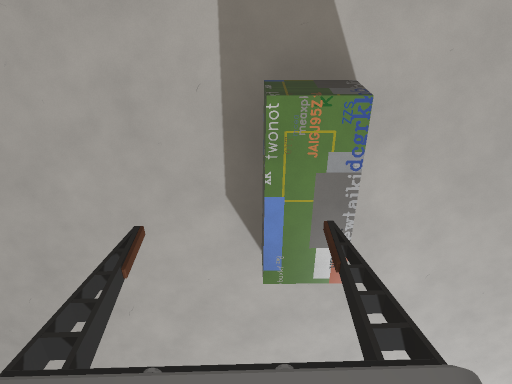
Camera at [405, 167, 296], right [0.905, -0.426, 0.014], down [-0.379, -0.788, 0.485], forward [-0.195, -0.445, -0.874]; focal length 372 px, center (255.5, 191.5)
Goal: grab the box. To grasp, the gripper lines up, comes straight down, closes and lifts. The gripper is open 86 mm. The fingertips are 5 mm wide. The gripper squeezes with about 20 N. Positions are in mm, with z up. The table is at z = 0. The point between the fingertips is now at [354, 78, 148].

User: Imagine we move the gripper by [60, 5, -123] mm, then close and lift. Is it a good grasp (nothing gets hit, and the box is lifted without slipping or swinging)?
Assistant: Yes
